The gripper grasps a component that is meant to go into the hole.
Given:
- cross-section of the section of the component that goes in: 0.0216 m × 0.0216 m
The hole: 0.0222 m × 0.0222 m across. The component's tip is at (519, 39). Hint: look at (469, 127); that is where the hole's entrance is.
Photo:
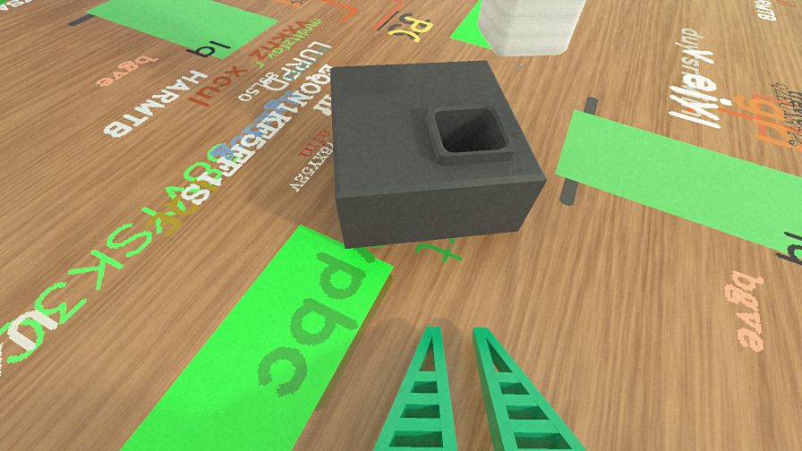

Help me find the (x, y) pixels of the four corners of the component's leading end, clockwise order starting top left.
(476, 25), (538, 23), (566, 54), (496, 56)
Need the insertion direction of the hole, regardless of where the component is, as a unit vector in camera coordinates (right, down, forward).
[-0.04, 0.57, 0.82]
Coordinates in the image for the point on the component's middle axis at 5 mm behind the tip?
(524, 21)
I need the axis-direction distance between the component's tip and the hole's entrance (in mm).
28.7
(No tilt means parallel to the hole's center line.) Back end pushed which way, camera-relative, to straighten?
Toward the camera.
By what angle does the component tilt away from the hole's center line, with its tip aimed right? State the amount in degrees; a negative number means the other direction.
1.2
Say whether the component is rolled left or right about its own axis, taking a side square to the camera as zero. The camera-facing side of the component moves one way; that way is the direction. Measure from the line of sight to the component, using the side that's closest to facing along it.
right
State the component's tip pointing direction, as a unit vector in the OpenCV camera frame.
[-0.04, 0.63, 0.78]
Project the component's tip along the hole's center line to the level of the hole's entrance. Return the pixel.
(494, 117)
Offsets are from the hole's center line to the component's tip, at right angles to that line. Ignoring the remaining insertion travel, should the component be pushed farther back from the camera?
No.
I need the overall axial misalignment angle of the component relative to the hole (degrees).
4.0
